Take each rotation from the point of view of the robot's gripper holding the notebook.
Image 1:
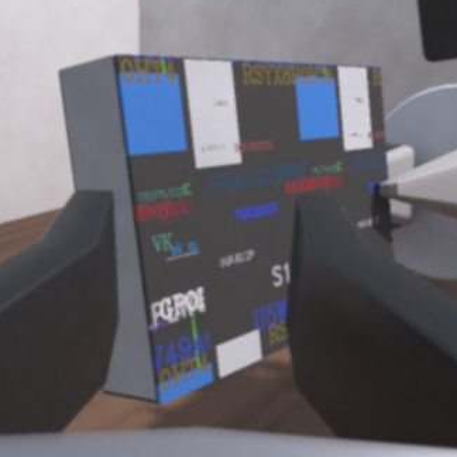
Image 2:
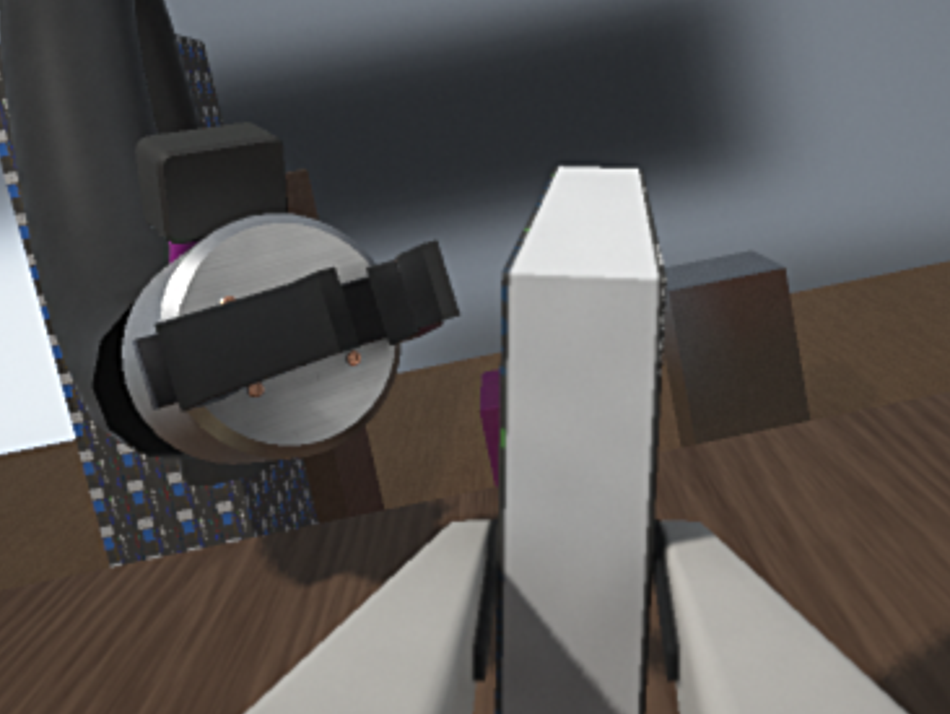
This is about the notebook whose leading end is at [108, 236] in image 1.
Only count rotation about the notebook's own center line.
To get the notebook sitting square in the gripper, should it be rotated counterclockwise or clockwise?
Counterclockwise
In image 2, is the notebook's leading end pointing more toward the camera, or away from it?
Away
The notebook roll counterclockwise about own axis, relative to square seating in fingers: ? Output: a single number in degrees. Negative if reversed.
-2
